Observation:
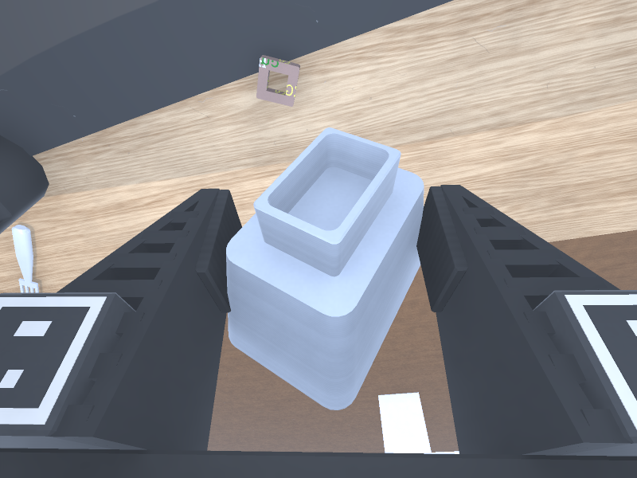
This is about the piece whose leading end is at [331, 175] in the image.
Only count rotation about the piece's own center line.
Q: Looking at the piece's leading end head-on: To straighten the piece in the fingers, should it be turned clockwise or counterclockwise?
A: counterclockwise
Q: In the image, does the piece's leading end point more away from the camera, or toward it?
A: toward
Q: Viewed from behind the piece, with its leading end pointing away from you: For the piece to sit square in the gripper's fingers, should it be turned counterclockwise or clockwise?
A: clockwise
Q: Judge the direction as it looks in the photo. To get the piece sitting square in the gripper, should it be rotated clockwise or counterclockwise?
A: counterclockwise
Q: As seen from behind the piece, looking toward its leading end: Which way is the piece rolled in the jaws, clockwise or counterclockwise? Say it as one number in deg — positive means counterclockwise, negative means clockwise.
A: 30.7
